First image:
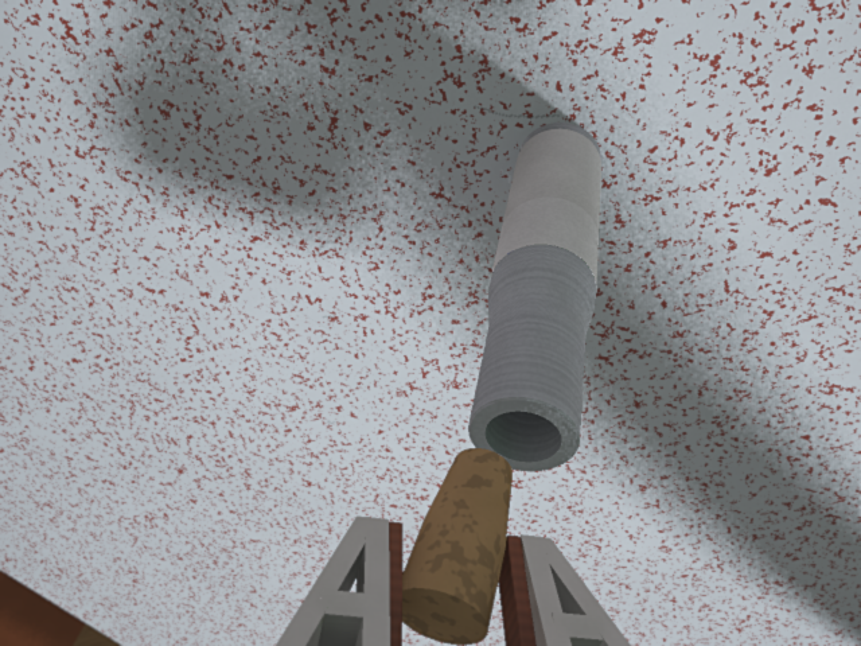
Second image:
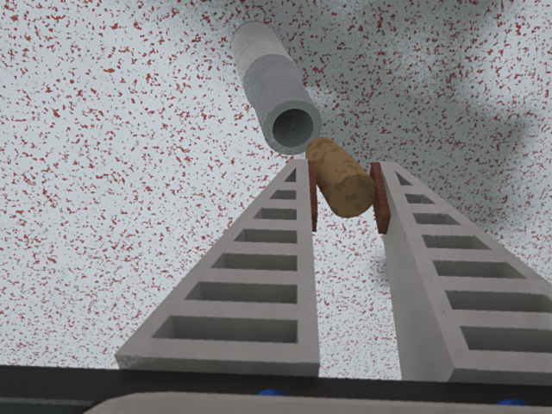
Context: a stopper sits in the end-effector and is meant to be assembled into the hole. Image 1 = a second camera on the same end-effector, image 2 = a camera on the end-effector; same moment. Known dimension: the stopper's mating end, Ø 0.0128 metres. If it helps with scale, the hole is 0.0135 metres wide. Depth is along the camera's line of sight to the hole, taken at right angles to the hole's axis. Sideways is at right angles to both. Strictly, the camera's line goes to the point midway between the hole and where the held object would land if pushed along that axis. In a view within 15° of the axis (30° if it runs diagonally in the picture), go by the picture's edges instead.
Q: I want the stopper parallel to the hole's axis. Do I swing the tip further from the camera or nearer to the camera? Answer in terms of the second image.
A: Further
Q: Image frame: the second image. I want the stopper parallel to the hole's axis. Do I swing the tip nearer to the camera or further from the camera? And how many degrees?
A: Further, 3°
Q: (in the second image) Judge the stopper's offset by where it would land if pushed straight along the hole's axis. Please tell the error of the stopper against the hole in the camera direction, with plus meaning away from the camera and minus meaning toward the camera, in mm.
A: +6 mm
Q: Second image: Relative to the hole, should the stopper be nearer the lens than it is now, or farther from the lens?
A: Nearer
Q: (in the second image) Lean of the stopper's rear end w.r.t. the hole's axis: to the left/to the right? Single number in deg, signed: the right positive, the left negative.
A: 4
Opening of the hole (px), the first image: [522, 437]
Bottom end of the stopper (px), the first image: [483, 468]
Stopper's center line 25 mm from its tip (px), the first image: [442, 607]
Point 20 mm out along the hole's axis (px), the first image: [510, 535]
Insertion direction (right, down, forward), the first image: [0.20, -0.65, 0.73]
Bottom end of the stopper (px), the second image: [320, 151]
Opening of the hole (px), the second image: [293, 128]
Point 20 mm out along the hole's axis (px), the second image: [306, 157]
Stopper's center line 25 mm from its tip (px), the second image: [351, 193]
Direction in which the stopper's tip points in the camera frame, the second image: [-0.25, -0.56, 0.79]
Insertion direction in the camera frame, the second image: [-0.16, -0.56, 0.81]
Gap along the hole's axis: 11 mm
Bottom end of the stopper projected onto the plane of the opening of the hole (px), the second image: [312, 135]
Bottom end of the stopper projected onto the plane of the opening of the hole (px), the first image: [492, 417]
